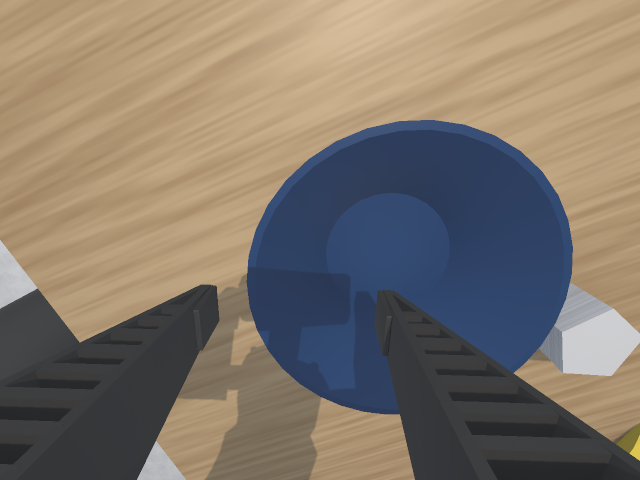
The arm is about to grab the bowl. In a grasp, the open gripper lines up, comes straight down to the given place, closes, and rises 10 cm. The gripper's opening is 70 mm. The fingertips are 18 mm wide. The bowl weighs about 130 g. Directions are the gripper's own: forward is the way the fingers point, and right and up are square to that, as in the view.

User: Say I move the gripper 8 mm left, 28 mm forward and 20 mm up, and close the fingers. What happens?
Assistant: It swings in the fingers, since they grip too far from its center of mass.

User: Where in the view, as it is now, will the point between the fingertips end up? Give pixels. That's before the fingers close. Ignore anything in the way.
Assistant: (285, 242)

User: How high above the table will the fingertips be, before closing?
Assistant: 24 mm

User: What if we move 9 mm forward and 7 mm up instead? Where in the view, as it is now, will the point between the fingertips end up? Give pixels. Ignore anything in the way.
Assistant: (298, 282)

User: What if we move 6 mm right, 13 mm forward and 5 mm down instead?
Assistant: (311, 301)

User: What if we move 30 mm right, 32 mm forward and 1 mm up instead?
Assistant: (358, 274)

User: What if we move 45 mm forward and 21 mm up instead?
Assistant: (303, 231)

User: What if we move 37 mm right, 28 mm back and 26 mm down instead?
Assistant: (386, 404)

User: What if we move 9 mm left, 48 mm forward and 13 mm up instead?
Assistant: (287, 243)

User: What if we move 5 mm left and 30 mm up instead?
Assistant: (284, 240)

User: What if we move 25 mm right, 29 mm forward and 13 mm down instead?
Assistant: (346, 299)
